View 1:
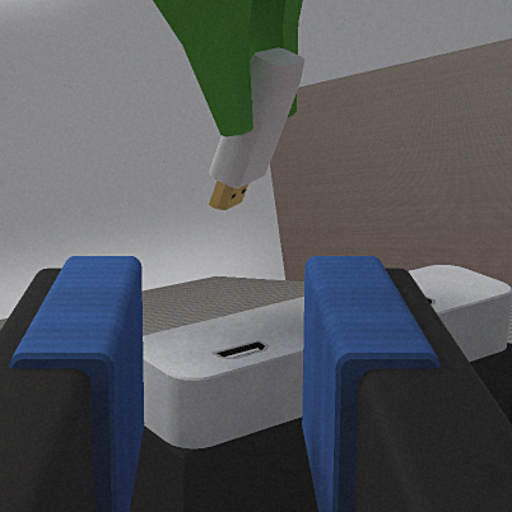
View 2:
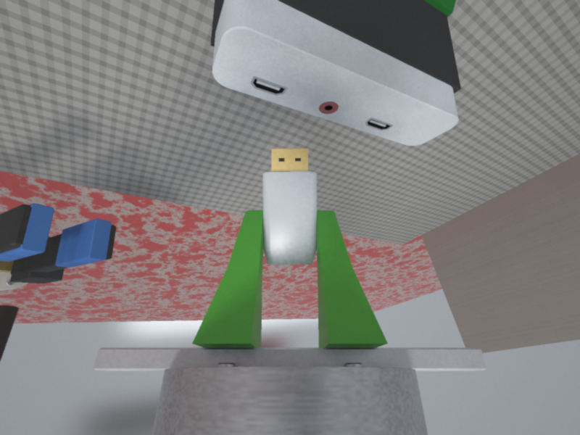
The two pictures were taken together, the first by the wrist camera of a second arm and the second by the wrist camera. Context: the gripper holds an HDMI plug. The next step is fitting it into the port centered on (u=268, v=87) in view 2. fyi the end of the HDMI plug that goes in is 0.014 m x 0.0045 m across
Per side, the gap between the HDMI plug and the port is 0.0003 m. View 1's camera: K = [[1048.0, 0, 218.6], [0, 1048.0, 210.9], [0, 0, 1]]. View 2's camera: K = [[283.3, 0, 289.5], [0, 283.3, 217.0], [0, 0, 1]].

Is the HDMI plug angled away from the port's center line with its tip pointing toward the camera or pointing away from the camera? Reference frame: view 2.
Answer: Toward
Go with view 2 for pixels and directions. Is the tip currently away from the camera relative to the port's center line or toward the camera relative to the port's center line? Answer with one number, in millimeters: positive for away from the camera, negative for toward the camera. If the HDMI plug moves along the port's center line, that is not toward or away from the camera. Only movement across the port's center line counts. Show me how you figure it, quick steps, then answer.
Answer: View 2: tip at (289,149), port at (268,87)
View 1: tip at (226,203), port at (243,350)
Let g be the gap along the axis, d the offset away from view 2's camera, and s the offset to the right in view 2
s ≈ 9.3 mm
In view 2 it looks 21.4 mm out along the axis: 0.76 g + 0.65 d - 0.03 s = 21.4
In view 1 it looks 40.5 mm out along the axis: 0.92 g - 0.19 d + 0.35 s = 40.5
Solving: g = 38.2 mm, d = -11.3 mm
Answer: -11.3
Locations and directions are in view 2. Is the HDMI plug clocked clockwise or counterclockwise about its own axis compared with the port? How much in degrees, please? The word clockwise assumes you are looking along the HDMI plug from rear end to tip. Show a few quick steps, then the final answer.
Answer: Across its tip, its midline runs from (271,149) to (307,149)
Matched to the port, that would run from (273,147) to (305,150)
So it's rolled about 27° counterclockwise
Answer: 27 degrees counterclockwise
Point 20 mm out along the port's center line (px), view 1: (244,281)
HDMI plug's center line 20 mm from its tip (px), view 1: (250,139)
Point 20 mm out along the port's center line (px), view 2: (267,125)
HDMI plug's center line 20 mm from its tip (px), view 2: (289,201)
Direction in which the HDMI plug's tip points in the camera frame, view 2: [0.00, -1.00, -0.06]
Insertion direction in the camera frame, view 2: [0.00, -0.96, 0.27]
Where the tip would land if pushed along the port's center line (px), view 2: (289,68)
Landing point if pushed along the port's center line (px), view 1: (224,330)
